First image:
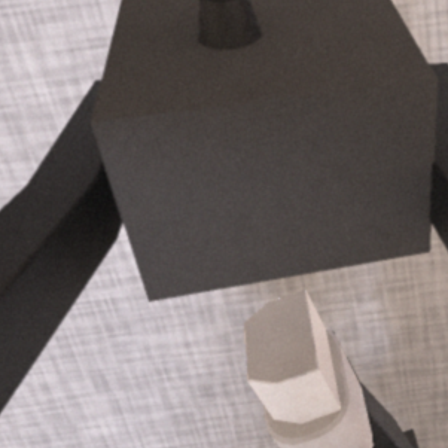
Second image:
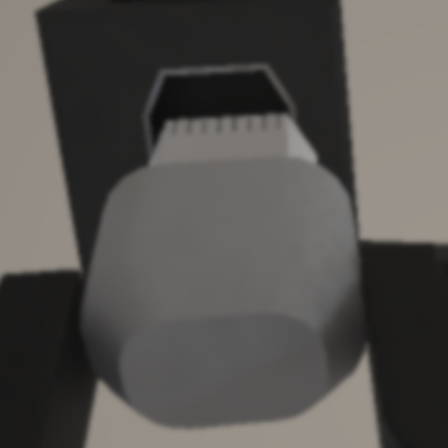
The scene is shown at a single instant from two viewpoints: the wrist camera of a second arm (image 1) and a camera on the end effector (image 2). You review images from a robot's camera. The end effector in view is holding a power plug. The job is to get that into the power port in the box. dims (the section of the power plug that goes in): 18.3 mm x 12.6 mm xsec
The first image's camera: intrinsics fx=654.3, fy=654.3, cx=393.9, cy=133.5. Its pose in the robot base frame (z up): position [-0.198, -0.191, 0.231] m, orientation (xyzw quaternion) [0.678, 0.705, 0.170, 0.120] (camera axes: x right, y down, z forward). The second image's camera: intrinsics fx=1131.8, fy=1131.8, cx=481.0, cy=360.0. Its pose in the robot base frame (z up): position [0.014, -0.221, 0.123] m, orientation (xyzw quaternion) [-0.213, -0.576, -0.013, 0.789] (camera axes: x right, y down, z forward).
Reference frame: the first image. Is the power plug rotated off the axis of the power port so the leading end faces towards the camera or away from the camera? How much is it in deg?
towards, 0.3 degrees
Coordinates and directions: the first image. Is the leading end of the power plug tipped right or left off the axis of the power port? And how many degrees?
left, 13.4 degrees
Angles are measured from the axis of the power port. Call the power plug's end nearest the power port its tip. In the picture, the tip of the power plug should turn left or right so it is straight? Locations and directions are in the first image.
right
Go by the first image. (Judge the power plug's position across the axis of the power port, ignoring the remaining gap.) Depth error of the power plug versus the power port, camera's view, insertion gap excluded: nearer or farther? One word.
nearer
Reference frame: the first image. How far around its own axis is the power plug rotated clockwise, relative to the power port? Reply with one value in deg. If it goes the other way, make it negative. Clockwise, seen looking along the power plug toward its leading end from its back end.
0.0
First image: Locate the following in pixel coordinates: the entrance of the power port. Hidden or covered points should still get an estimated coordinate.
(257, 207)
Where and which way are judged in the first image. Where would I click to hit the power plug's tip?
(278, 338)
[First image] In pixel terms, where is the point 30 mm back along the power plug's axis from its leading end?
(326, 419)
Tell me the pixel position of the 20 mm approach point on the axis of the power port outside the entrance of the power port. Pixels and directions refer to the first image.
(271, 292)
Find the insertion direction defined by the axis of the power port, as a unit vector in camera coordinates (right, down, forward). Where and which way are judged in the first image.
[0.00, -0.82, -0.57]
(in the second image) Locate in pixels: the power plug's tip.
(234, 169)
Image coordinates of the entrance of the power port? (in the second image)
(220, 121)
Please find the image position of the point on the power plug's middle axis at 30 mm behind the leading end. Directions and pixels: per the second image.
(228, 317)
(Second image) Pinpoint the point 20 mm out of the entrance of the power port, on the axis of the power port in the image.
(213, 153)
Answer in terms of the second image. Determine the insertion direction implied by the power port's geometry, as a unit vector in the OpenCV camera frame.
[-0.16, -0.38, 0.91]
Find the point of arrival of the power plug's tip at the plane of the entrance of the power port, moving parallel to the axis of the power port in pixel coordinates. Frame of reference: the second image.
(241, 120)
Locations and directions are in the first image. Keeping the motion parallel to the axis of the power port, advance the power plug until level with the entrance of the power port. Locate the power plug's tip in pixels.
(259, 218)
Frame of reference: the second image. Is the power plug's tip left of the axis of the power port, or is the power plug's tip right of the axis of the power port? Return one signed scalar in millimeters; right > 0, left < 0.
2.8
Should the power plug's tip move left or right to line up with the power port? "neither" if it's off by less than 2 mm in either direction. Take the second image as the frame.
left
